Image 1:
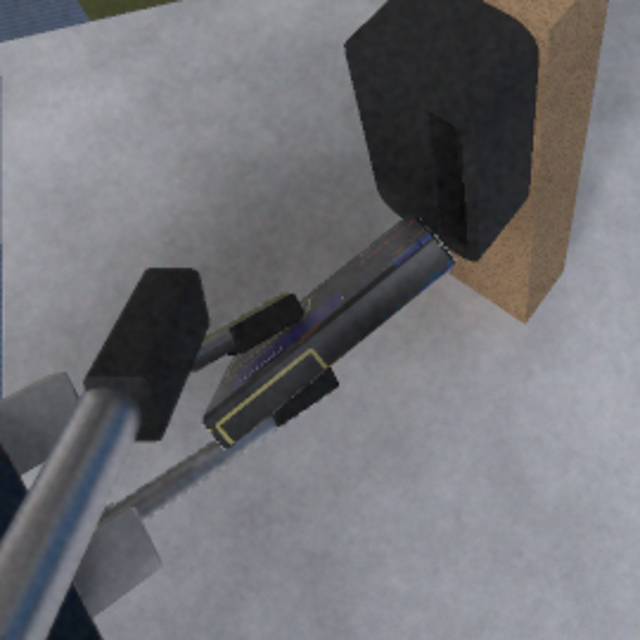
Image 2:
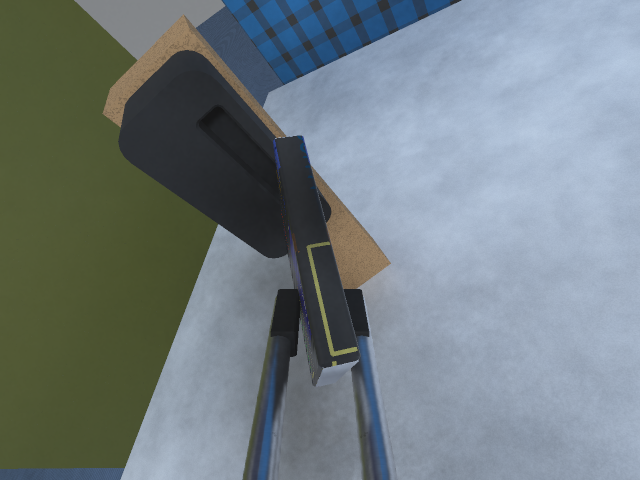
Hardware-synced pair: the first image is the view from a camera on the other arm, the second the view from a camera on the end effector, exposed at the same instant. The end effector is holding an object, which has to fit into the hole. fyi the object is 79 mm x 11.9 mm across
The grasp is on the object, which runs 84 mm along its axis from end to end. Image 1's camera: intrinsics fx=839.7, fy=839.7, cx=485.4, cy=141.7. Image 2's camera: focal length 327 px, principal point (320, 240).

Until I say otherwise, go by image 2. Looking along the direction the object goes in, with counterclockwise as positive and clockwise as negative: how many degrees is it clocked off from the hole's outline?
-30°

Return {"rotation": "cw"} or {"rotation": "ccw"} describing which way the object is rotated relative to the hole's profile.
{"rotation": "cw"}

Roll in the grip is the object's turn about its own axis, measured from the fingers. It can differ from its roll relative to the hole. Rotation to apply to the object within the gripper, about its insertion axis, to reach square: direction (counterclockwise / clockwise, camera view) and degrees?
counterclockwise, 2°

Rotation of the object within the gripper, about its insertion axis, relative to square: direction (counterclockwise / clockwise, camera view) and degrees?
clockwise, 2°

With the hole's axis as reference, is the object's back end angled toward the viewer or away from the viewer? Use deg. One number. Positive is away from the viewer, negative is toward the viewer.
+17

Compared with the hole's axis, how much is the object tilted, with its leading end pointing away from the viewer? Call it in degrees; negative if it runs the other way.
-17

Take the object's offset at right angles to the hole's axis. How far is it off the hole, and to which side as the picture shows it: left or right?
5.6 mm to the right

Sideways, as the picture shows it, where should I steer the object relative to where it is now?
Further left

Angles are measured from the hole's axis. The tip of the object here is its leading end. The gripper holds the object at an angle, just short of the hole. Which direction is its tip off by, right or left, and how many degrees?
Right, 13 degrees

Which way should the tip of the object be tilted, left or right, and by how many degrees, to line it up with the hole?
Left, 13 degrees

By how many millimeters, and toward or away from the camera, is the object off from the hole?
6.8 mm away from the camera.
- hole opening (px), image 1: (447, 187)
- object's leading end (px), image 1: (432, 233)
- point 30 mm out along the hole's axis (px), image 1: (391, 252)
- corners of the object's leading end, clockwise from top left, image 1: (413, 212), (435, 235), (456, 261), (429, 232)
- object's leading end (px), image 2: (291, 195)
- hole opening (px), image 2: (268, 175)
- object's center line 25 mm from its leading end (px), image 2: (301, 240)
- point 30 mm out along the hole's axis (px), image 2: (285, 209)
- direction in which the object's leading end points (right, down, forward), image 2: [-0.21, -0.87, 0.44]
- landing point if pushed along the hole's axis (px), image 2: (283, 180)
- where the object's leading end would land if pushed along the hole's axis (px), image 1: (457, 204)

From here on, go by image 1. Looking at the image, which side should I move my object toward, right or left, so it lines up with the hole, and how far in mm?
Left, 6.1 mm
